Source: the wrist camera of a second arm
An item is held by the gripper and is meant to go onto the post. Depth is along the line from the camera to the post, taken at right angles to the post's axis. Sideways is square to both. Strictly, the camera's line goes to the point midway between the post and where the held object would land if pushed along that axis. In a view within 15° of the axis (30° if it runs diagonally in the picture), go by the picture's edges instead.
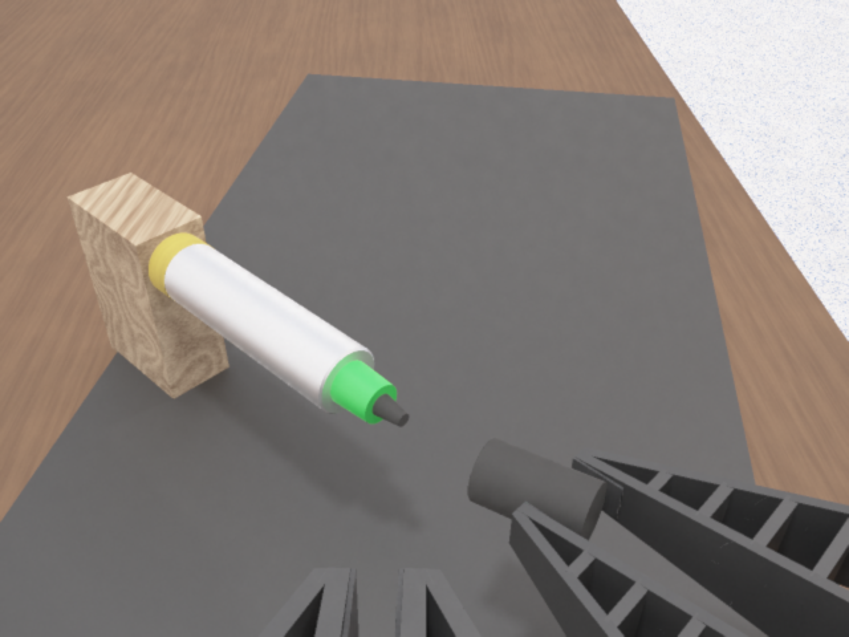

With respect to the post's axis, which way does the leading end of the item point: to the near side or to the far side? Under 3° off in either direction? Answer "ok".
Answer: Near side
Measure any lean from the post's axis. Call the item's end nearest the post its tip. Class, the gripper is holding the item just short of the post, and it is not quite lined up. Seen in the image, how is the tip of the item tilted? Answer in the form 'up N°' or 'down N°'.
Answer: down 11°
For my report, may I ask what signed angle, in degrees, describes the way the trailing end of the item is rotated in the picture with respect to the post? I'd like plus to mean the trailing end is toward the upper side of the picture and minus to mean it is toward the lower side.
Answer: +11°
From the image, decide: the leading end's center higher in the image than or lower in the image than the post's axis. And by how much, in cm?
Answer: 0.12 cm higher
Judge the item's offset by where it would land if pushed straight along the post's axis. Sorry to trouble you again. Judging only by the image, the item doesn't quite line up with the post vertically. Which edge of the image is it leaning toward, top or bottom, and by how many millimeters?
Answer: Top, 1.2 mm
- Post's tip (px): (403, 420)
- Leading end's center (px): (483, 469)
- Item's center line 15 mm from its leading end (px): (538, 492)
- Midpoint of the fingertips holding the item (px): (547, 493)
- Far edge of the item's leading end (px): (491, 475)
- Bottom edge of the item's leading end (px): (469, 500)
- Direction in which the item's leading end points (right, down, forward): [-0.86, -0.30, 0.42]
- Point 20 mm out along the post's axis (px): (460, 459)
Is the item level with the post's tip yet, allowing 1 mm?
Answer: No
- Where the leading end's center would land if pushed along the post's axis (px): (408, 417)
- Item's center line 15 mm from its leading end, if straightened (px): (531, 502)
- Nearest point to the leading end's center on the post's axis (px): (479, 472)
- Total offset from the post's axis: 0.16 cm
